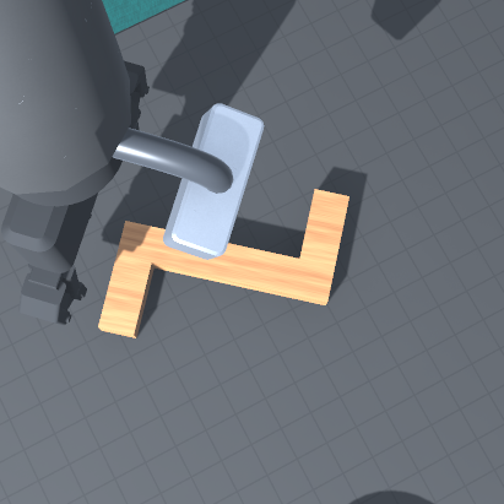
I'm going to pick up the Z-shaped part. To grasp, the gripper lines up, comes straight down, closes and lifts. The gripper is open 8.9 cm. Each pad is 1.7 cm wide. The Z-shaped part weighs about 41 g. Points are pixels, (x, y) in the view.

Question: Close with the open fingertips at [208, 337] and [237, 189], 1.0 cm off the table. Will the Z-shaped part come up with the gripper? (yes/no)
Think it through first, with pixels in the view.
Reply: Way in: clear.
The fingers overlap it by 0.6 cm from their tips.
Width at the pads: 2.1 cm
Once gripped, the pads press on it head-on.
Weight: about 41 g
Center of mass: [226, 263], 0.2 cm horizontally from the middle of where it's gripped
The pads can hold that.
Answer: yes
